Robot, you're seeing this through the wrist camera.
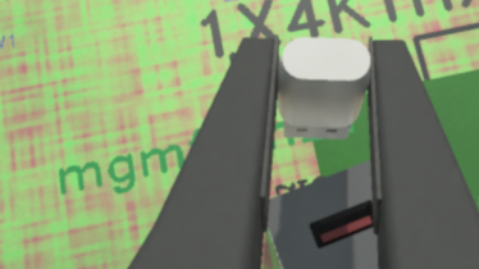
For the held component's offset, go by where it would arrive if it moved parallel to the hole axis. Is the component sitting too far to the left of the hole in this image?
Yes

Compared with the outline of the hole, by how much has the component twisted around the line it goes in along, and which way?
Clockwise, 22°.

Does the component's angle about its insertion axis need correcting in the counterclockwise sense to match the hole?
Yes.

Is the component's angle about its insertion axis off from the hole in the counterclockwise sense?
No.

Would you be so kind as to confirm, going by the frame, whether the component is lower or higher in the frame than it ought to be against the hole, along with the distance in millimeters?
Higher, 17.7 mm

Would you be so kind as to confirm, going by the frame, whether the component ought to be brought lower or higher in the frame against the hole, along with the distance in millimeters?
Lower, 17.7 mm

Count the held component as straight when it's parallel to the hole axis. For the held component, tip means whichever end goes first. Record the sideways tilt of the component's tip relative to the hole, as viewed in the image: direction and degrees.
Left, 3°

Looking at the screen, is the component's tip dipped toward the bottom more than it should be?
Yes

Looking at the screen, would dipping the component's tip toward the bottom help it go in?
No

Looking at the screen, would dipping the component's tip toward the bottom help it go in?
No
